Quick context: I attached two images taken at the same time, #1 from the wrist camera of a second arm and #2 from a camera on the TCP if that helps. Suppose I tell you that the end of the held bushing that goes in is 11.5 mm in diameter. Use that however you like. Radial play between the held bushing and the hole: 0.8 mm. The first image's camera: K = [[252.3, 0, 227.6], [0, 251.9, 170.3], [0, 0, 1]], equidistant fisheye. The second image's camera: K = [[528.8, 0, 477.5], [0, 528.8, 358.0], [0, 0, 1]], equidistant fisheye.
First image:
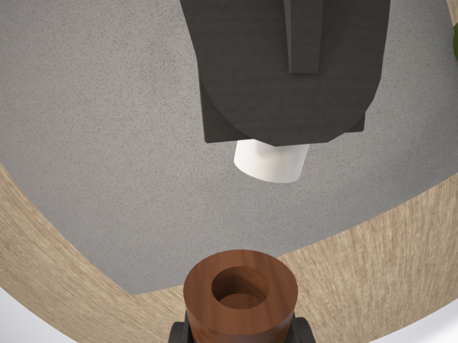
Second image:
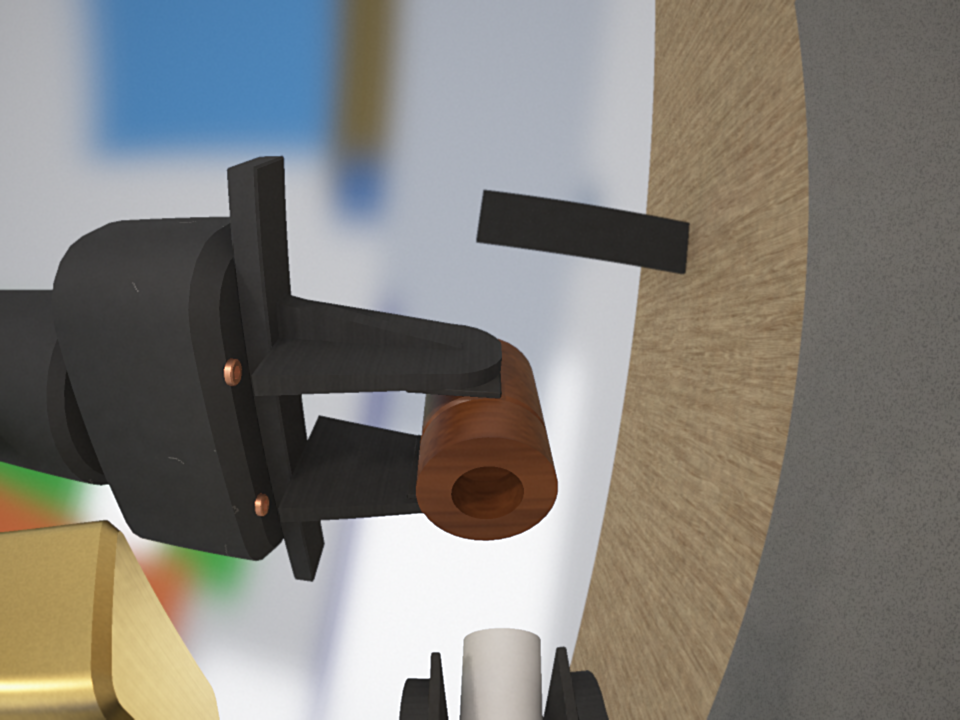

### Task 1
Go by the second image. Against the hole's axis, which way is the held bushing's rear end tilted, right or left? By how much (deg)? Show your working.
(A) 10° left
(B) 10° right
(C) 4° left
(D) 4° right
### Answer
Leading end at [501, 641]
10 mm back along its center line: [501, 704]
If it were straight, that would be at [506, 700]
The difference has a component of 5.1 px left
At about 7.29 px/mm, that's 5.1 / 7.29 = 0.7 mm
Its rear end leans asin(0.7 / 10) = 4° that way, so its leading end points right
Answer: C

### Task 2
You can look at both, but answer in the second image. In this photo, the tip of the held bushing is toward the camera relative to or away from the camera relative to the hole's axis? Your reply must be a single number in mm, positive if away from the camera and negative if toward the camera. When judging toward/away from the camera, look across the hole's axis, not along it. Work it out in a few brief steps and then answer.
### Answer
The second image: leading end at [501, 641], hole at [487, 494]
The first image: leading end at [267, 166], hole at [240, 286]
Let g be the gap along the axis, d the offset away from the second image's camera, and s the offset to the right in the second image
s ≈ 0.7 mm
In the second image it looks 22.6 mm out along the axis: 0.68 g + 0.73 d = 22.6
In the first image it looks 4.2 mm across the axis (right is positive): 0.98 d - 0.2 s = 4.2
Solving: g = 28.5 mm, d = 4.4 mm
Answer: 4.4

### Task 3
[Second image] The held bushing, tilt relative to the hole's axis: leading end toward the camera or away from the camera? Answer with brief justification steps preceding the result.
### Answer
Leading end at [501, 641]
10 mm back along its center line: [501, 704]
If it were straight, that would be at [506, 700]
The difference has a component of 4.9 px away from the camera
At about 2.79 px/mm, that's 4.9 / 2.79 = 1.8 mm
Its rear end leans asin(1.8 / 10) = 10° that way, so its leading end points toward the camera
Answer: Toward
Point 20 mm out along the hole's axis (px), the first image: [242, 212]
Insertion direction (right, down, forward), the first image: [0.02, 0.92, 0.40]
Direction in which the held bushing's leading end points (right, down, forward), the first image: [-0.17, 0.89, 0.43]
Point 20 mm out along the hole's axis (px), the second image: [493, 581]
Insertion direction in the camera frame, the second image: [-0.03, -0.47, 0.88]
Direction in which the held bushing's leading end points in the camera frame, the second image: [0.03, -0.63, 0.78]
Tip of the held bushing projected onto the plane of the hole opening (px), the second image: [492, 510]
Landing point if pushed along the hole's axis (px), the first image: [259, 281]
